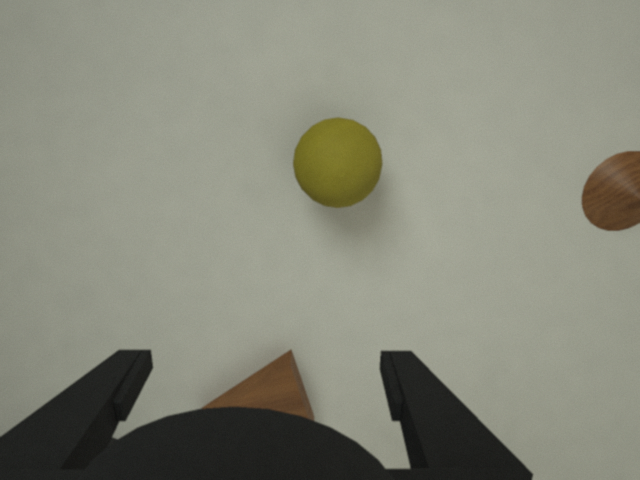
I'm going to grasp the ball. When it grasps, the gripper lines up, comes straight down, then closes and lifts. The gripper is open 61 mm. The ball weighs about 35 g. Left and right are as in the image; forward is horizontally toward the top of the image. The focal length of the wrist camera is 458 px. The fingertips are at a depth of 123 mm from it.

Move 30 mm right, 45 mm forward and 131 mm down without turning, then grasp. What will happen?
It slips out as the fingers close.

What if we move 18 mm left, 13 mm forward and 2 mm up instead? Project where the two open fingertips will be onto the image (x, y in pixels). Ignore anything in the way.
(70, 320) and (312, 321)

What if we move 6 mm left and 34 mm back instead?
(145, 455) and (353, 454)

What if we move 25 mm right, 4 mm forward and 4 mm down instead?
(248, 337) and (468, 338)

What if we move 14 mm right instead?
(206, 357) and (431, 358)
